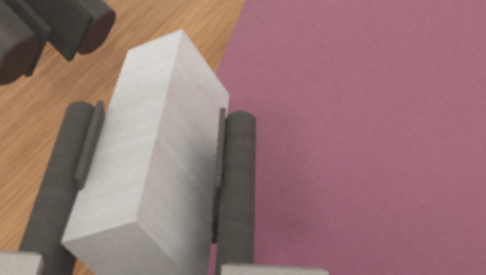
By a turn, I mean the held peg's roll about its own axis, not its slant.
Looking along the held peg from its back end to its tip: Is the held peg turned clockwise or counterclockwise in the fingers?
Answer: counterclockwise
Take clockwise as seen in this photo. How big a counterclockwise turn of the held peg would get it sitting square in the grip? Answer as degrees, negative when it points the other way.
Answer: -31
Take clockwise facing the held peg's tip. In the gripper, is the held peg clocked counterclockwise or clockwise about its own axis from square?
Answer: clockwise
